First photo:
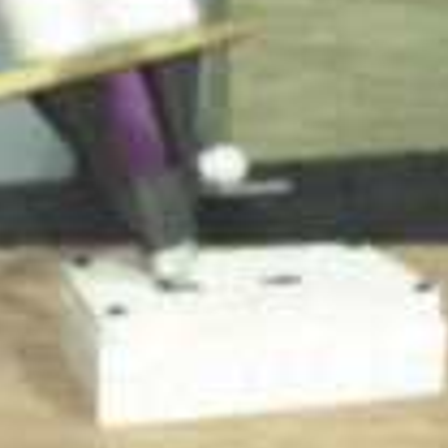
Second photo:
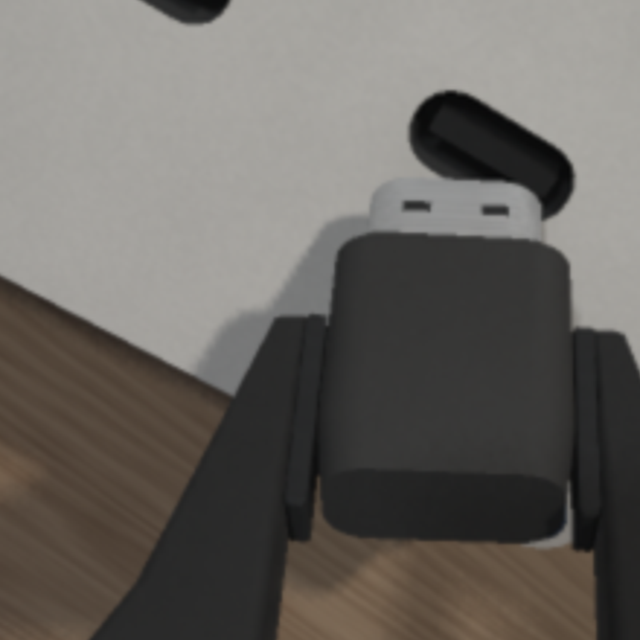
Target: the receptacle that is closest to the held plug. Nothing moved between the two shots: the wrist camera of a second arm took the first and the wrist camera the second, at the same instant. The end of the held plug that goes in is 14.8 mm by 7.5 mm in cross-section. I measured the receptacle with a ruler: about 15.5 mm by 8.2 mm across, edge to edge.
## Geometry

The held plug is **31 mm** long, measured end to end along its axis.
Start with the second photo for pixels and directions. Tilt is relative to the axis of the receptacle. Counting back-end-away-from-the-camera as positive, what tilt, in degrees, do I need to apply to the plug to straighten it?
-15 degrees

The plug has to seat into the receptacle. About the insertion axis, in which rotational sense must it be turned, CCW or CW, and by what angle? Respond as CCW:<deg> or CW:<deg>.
CW:26

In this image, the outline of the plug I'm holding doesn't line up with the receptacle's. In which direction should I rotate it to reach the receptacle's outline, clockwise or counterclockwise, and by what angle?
Clockwise, 26°.

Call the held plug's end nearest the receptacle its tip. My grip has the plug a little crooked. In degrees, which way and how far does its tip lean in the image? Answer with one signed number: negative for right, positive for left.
11°

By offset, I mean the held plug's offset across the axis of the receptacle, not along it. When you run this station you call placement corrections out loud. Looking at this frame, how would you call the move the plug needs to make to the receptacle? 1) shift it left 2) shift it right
2

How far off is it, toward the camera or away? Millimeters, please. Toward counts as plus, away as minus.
-3.8 mm

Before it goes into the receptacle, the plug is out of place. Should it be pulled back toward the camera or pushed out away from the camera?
Pulled back
